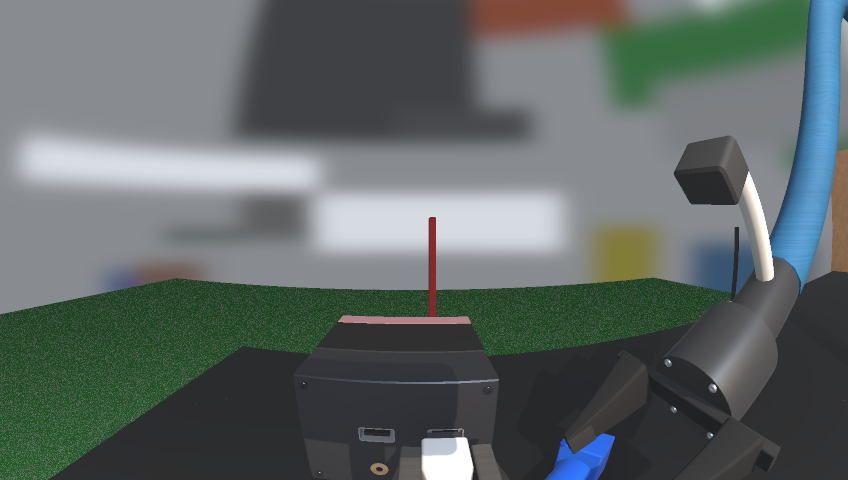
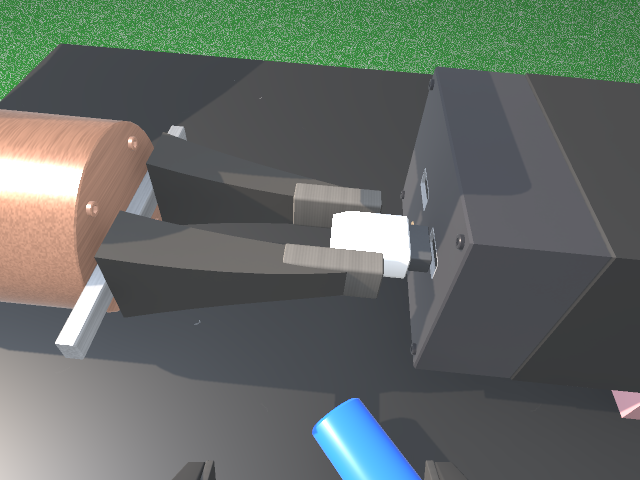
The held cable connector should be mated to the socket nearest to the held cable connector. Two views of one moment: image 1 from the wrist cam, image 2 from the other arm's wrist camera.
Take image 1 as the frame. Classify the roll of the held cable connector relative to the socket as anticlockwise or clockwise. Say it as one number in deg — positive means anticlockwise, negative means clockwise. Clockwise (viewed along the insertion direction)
0

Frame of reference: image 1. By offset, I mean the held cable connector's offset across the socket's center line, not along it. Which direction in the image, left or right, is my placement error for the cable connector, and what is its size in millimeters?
Left, 1 mm

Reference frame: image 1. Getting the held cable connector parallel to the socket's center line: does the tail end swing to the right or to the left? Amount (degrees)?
0 degrees

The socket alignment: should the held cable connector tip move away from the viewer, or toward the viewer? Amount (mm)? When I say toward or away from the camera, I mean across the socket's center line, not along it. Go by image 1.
away, 1 mm
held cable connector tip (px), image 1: [443, 437]
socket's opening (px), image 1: [445, 436]
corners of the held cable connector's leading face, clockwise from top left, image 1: [426, 432], [460, 431], [459, 442], [426, 443]
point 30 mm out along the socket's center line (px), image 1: [450, 474]
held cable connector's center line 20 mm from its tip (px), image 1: [445, 462]
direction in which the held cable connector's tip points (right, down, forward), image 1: [0.00, 0.00, 1.00]
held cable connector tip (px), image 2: [427, 248]
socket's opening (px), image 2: [432, 252]
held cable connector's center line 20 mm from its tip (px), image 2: [373, 243]
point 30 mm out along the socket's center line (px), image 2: [350, 244]
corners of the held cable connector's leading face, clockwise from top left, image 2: [428, 225], [432, 260], [427, 273], [423, 239]
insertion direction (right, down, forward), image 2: [1.00, 0.10, -0.01]
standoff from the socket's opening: 2 mm
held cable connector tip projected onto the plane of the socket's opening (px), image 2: [432, 249]
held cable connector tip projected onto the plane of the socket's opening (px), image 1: [442, 435]
